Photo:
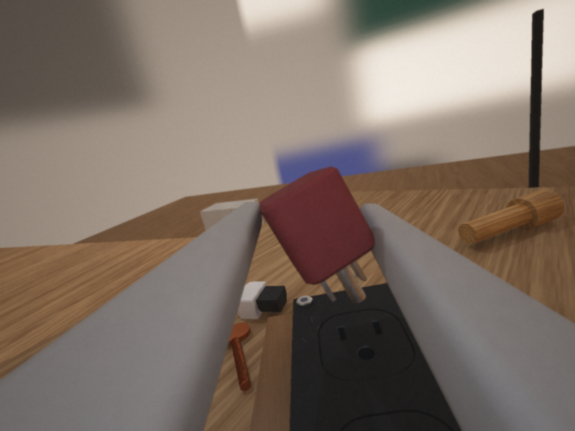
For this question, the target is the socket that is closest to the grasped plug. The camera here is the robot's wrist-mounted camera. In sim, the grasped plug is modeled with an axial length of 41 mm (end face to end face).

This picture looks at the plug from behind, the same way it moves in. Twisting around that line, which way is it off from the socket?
Counterclockwise.
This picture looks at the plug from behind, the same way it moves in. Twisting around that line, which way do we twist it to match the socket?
Clockwise.
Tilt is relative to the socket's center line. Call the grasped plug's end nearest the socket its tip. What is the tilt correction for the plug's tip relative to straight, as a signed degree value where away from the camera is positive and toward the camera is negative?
+4°
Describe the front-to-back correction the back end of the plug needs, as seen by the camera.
Leaning toward the camera
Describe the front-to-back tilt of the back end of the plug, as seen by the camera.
Leaning away from the camera
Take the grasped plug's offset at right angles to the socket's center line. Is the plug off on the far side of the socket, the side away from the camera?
Yes
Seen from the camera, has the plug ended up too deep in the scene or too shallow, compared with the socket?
Too deep
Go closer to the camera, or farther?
Closer.
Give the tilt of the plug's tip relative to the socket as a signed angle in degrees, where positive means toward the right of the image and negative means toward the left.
+19°
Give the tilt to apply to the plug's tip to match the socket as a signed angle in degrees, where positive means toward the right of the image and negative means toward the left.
-19°
